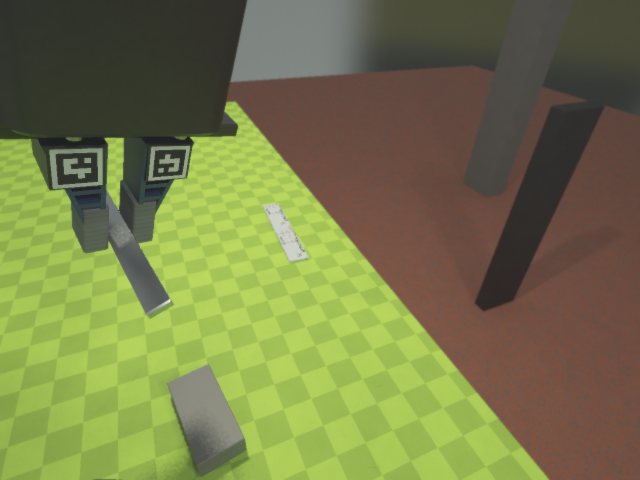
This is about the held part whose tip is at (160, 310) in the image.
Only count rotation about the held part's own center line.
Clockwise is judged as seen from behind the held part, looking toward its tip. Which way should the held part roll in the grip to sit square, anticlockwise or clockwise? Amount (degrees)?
anticlockwise, 24 deg

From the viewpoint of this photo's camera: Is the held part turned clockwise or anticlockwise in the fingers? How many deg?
anticlockwise, 24 deg

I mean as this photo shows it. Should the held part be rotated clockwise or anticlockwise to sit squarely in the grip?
clockwise

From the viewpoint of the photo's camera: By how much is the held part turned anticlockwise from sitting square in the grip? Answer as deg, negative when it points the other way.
24
